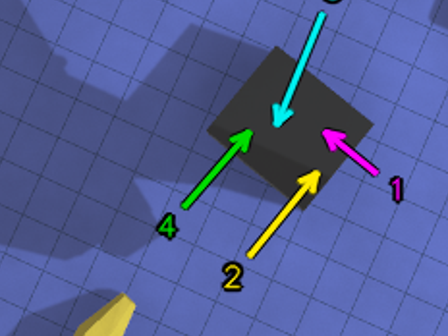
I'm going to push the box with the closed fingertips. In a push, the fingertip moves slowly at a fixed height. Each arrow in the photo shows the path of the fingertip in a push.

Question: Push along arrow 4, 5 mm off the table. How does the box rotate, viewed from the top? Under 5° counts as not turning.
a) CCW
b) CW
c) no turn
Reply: b
